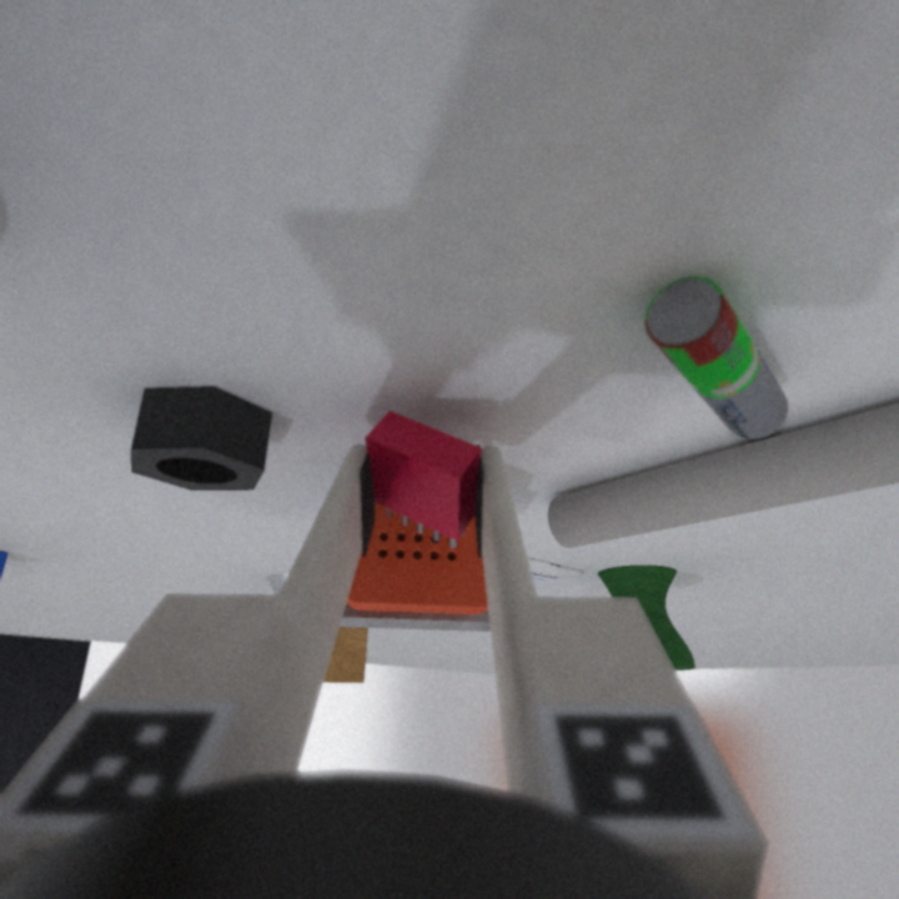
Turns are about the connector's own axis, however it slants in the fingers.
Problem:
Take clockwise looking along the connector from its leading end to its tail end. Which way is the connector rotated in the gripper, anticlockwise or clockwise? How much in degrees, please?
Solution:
anticlockwise, 29°

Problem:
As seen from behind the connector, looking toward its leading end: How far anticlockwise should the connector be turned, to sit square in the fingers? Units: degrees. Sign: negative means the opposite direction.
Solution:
+29

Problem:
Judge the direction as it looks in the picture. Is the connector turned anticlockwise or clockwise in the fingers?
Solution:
clockwise
